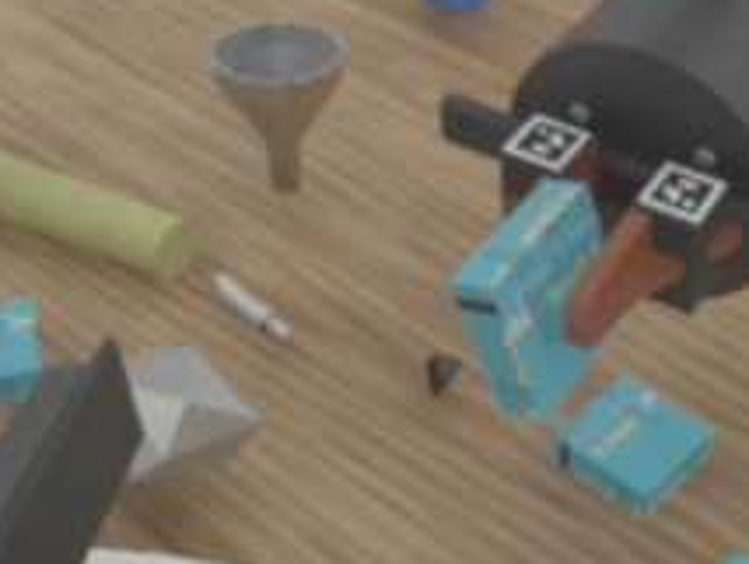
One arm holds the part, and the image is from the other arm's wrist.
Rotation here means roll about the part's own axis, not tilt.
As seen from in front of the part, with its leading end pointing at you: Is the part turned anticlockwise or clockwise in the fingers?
anticlockwise
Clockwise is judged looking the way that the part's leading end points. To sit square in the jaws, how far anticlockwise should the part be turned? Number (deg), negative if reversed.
19
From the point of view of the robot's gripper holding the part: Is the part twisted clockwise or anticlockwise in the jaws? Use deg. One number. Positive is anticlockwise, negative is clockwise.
-19
